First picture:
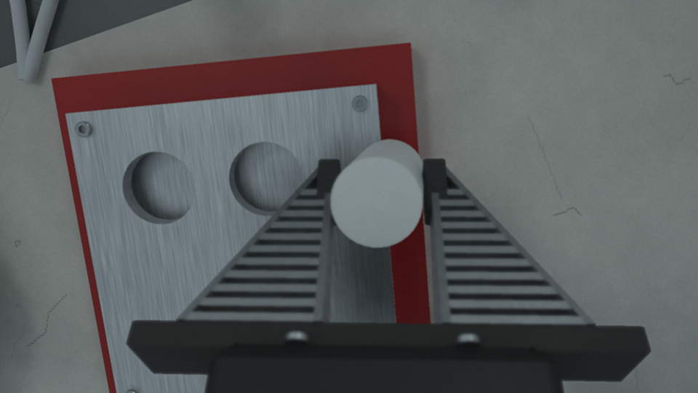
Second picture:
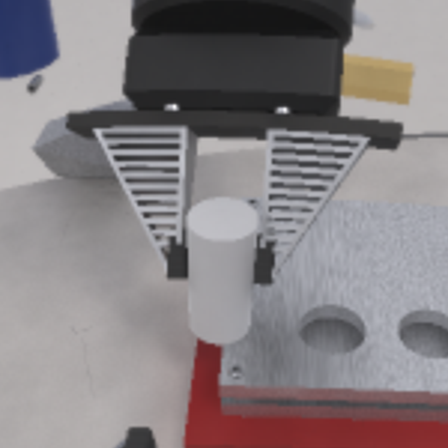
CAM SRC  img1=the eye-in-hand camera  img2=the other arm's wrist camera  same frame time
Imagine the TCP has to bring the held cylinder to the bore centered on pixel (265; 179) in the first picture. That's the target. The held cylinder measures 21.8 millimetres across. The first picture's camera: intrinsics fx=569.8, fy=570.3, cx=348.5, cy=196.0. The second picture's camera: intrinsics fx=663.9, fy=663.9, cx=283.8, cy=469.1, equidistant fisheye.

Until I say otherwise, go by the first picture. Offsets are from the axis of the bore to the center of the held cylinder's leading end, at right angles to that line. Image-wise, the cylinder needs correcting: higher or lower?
Lower
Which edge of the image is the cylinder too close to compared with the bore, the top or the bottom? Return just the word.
top
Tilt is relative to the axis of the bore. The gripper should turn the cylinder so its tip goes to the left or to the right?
So the tip goes to the left.
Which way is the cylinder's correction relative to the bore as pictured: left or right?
Left
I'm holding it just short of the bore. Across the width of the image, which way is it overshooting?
To the right.
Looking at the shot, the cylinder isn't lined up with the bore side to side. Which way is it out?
Right
